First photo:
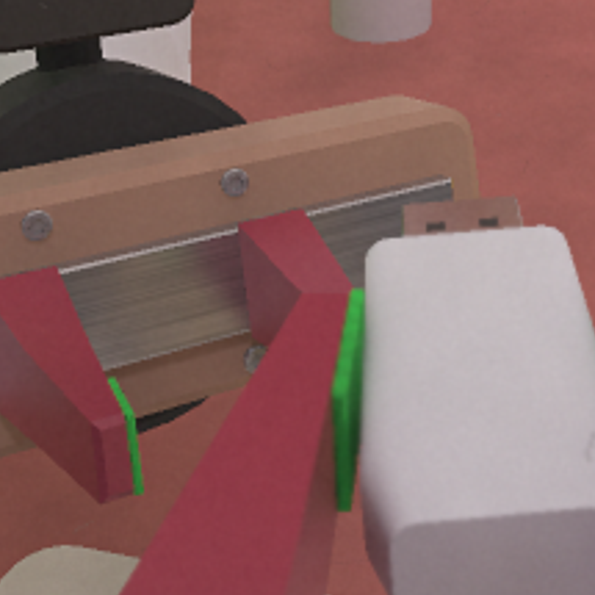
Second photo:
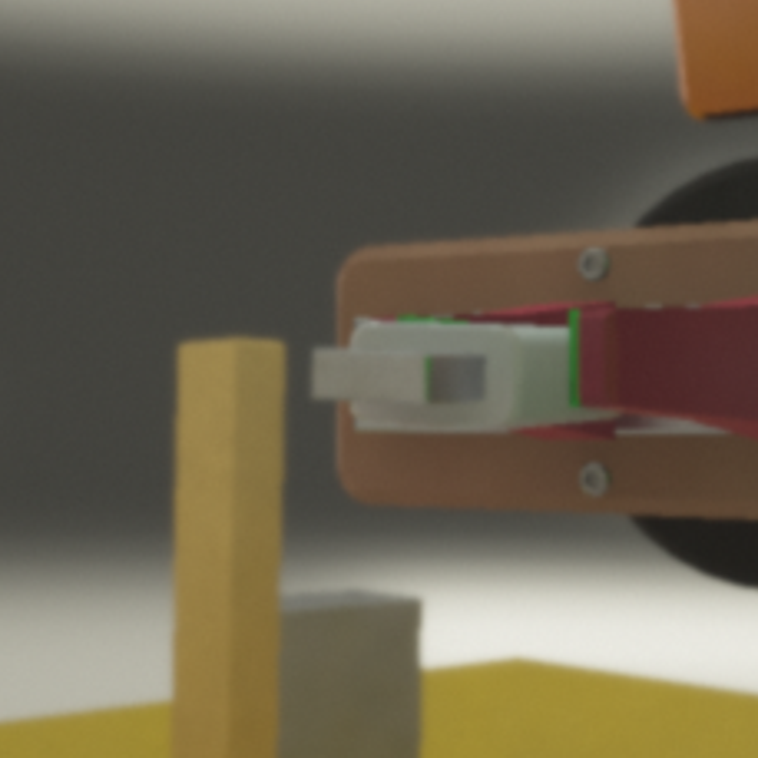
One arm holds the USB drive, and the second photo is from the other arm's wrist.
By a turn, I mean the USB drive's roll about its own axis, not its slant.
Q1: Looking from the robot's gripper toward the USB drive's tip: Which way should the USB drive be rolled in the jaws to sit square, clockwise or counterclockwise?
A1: clockwise
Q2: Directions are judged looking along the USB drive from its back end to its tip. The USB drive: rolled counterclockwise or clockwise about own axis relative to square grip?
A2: counterclockwise
